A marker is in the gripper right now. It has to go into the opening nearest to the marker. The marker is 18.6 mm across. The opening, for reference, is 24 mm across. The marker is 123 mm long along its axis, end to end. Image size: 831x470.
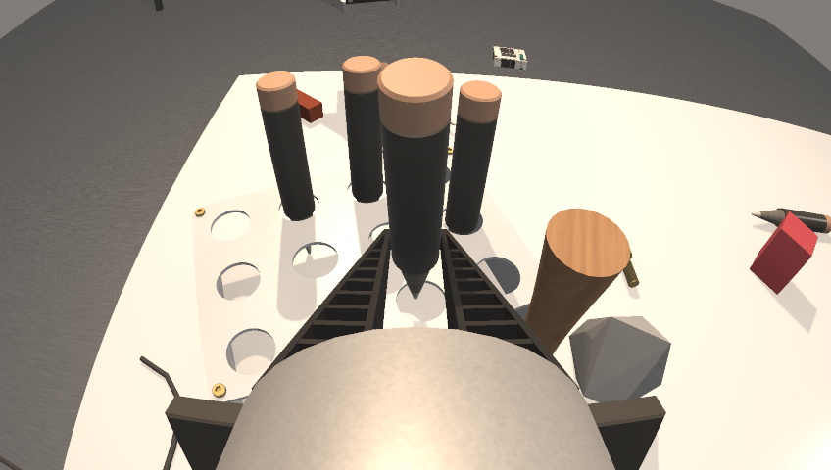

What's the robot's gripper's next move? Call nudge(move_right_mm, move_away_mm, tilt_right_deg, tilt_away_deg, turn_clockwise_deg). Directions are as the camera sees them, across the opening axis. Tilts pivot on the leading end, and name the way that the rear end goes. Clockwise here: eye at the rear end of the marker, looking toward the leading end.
nudge(2.9, 0.1, 1, 9, 0)
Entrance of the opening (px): (421, 300)
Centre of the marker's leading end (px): (415, 297)
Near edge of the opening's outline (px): (419, 321)
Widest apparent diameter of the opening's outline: 51 px
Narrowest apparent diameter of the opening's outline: 42 px
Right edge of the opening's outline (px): (446, 301)
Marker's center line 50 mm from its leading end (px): (415, 239)
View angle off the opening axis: 33.5 deg
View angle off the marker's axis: 25.2 deg
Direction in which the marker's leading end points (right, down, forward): [0.00, 0.55, 0.83]
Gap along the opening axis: 2.1 mm
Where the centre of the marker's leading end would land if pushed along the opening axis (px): (415, 299)
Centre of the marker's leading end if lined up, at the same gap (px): (421, 297)
